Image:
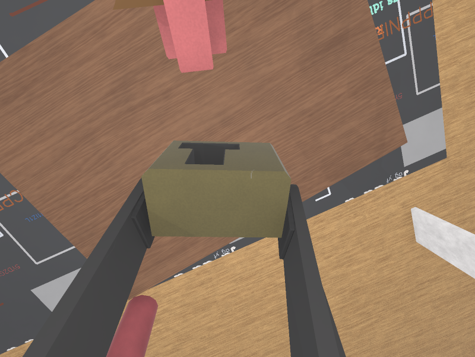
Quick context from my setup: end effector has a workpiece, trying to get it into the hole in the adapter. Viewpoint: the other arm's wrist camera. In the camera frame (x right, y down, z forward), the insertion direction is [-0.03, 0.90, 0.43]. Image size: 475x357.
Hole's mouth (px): (208, 152)
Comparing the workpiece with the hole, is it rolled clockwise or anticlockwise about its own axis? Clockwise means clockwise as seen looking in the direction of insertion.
Anticlockwise
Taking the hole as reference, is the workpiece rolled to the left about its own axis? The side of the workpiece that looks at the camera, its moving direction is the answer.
No
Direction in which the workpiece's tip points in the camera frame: [0.06, 0.70, 0.71]
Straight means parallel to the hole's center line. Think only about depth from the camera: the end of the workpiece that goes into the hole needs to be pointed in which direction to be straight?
Toward the camera
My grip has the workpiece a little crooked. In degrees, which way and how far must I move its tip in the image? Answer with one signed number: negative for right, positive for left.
8°
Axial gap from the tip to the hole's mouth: 0.038 m
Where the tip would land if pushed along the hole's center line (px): (201, 145)
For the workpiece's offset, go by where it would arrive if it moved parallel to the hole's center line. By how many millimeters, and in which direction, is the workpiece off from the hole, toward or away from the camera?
10 mm away from the camera
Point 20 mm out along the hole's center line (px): (206, 107)
